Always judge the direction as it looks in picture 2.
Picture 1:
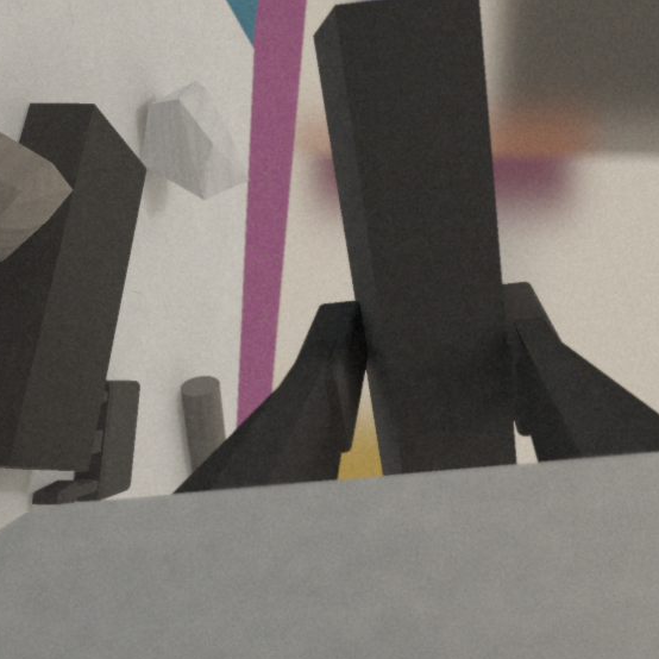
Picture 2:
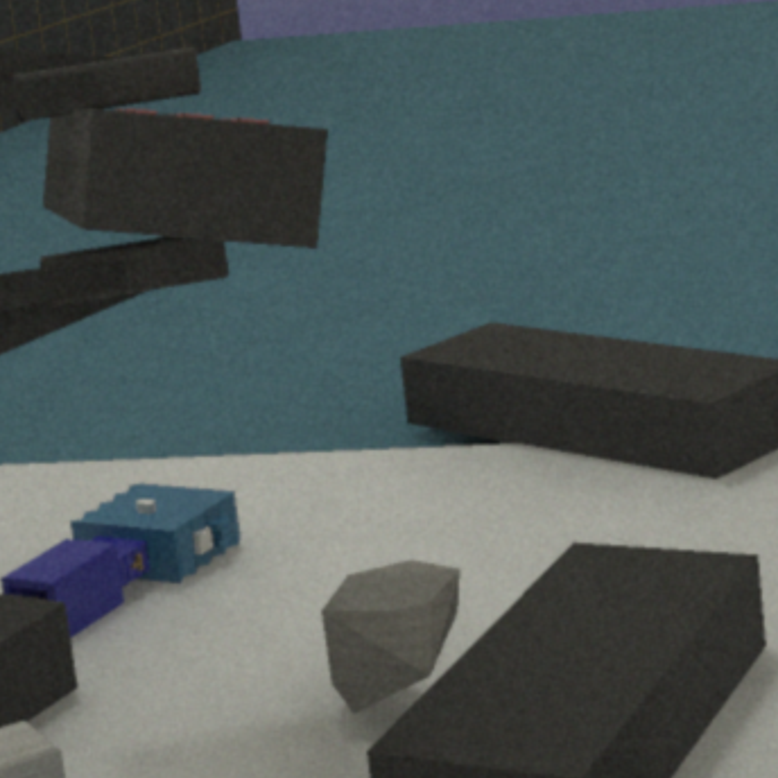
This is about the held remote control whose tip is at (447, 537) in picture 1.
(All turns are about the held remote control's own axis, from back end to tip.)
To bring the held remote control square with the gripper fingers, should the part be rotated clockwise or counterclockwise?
Counterclockwise
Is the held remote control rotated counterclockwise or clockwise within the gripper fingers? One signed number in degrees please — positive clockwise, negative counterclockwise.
+14
